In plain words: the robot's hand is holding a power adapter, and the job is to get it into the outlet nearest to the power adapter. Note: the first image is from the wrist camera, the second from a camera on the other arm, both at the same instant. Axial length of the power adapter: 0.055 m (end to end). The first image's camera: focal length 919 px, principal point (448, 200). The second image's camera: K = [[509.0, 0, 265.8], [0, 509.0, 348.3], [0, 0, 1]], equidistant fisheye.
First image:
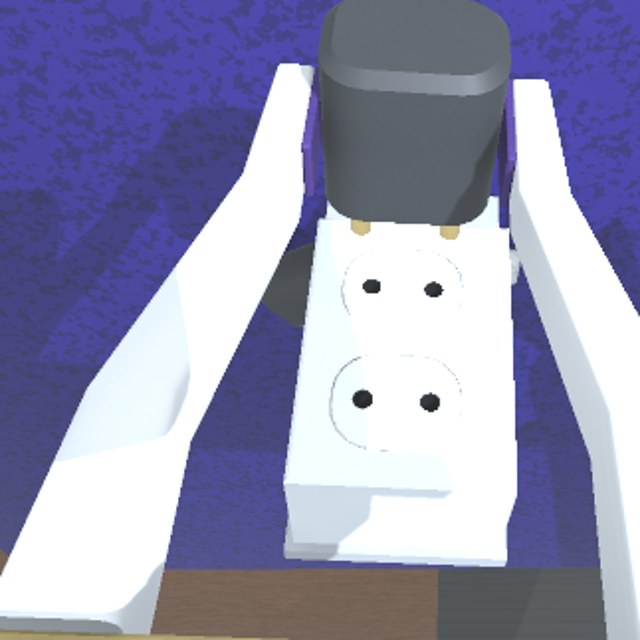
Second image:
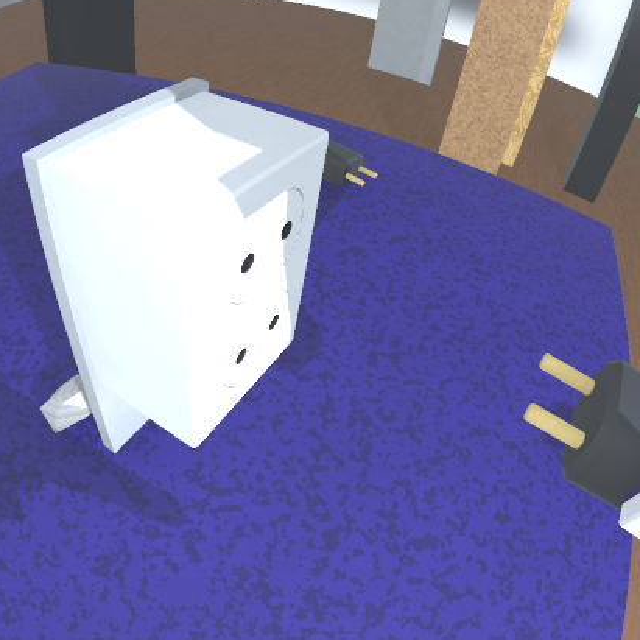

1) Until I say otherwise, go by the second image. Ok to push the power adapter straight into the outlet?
Yes. It's lined up and straight, so guide it straight in.
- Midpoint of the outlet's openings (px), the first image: (396, 400)
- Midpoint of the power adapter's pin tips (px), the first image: (405, 231)
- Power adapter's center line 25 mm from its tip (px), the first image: (409, 153)
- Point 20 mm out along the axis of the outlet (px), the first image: (398, 365)
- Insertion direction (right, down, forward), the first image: [-0.07, 0.63, 0.77]
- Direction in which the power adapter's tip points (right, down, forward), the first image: [-0.07, 0.63, 0.77]
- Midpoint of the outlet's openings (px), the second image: (268, 246)
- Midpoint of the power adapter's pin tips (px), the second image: (535, 384)
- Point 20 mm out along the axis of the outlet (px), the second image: (331, 277)
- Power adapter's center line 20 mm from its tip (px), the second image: (600, 421)
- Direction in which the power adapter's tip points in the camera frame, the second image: [-0.83, -0.47, 0.31]
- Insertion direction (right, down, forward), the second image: [-0.83, -0.47, 0.31]
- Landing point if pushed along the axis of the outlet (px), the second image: (268, 245)
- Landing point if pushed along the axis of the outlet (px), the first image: (395, 400)

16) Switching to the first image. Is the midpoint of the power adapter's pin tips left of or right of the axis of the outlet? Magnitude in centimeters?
0.0 cm
